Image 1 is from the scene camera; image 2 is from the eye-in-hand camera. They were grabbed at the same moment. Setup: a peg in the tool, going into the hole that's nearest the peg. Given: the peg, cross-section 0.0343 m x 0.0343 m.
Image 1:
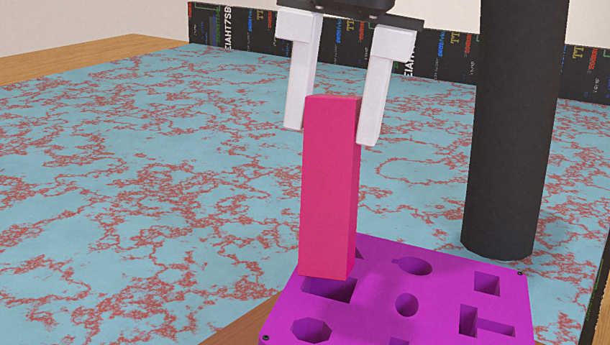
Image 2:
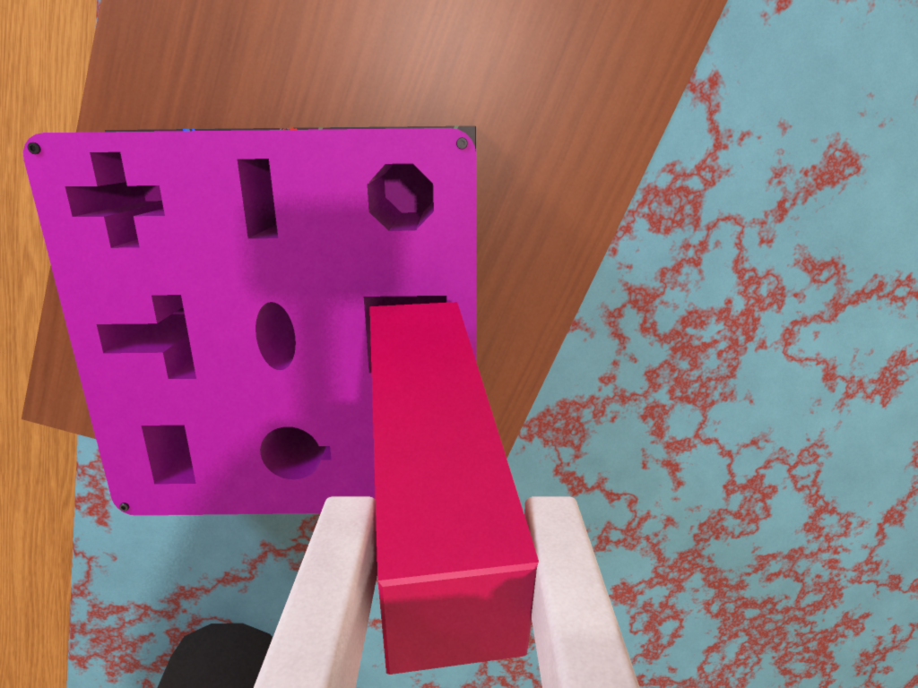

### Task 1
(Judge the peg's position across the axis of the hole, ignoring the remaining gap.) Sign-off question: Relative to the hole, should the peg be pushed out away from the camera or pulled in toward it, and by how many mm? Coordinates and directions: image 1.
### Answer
Out away from the camera, 1 mm

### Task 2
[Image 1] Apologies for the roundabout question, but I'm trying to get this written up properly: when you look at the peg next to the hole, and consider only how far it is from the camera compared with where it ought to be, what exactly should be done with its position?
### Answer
Move it farther from the camera

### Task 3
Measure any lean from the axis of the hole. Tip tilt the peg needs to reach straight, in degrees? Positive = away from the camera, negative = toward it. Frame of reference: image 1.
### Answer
+12°

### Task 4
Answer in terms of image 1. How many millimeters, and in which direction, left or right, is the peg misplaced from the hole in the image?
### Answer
4 mm, left

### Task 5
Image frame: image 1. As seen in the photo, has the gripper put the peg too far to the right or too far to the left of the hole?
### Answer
It has put it too far to the left.

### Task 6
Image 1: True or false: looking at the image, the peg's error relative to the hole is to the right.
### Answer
False

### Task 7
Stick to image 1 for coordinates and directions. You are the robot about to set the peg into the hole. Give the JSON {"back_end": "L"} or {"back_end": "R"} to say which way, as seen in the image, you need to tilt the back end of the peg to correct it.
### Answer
{"back_end": "R"}

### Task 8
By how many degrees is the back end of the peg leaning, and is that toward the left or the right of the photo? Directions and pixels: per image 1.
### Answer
6°, toward the left.
